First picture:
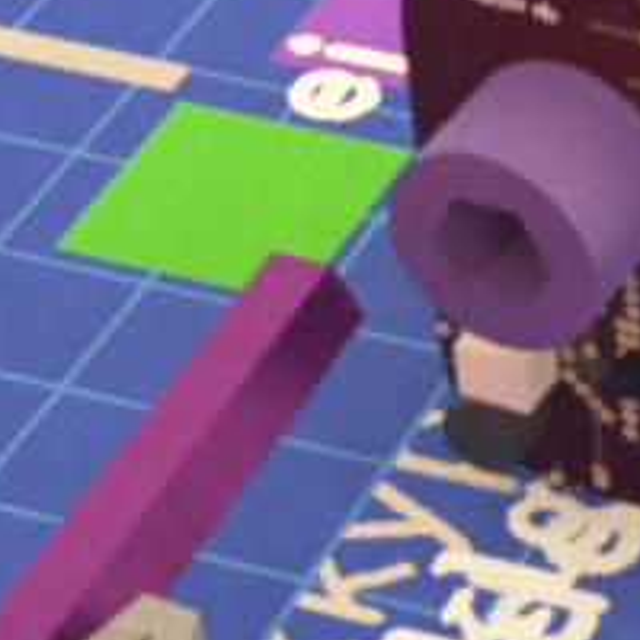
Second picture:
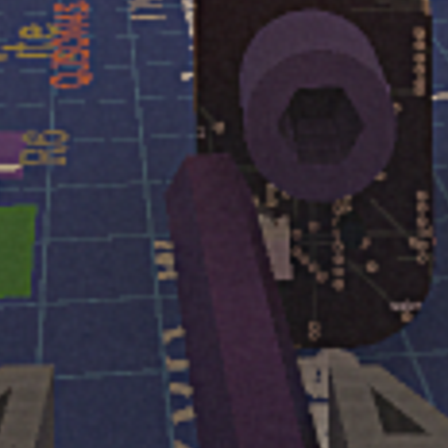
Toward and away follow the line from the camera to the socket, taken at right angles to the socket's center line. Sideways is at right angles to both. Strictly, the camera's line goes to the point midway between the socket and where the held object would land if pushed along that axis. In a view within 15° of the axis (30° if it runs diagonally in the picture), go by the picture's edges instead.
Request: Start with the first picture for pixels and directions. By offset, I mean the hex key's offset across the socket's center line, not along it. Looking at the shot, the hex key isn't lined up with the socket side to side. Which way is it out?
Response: Left
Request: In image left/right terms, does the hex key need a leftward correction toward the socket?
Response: No
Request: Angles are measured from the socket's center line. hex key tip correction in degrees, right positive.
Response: 4
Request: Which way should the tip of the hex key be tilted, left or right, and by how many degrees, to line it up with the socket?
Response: Right, 4 degrees
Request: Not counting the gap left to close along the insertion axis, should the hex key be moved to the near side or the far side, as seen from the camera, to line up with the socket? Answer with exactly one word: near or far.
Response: near
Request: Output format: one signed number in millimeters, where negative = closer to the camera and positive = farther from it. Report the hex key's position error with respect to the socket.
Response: 11.0
